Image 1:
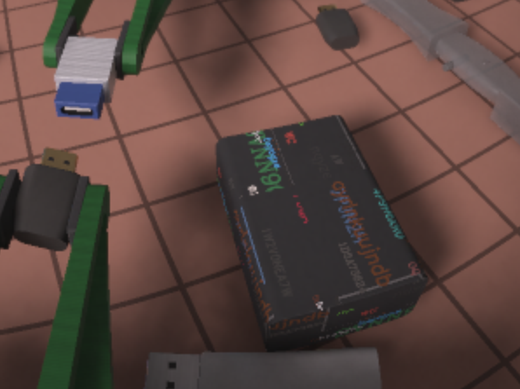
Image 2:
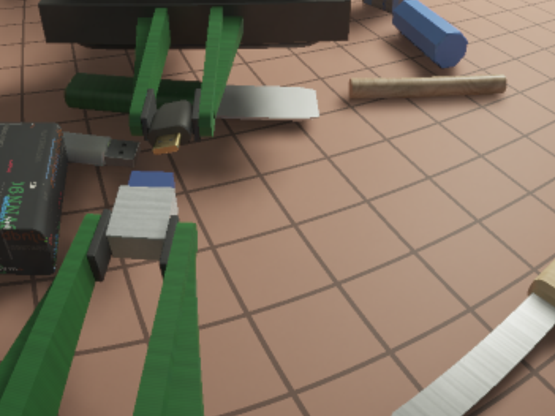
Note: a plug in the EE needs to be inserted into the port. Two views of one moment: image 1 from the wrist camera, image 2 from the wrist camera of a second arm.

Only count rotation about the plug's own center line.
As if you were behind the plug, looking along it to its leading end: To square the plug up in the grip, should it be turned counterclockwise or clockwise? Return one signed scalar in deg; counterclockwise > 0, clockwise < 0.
13
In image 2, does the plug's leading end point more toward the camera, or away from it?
toward
